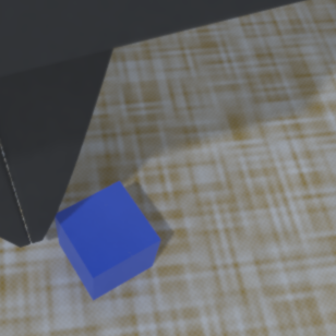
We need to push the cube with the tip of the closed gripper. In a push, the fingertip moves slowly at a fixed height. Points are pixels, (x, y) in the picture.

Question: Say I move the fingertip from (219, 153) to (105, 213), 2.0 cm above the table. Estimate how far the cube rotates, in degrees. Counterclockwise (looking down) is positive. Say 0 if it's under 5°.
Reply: 26
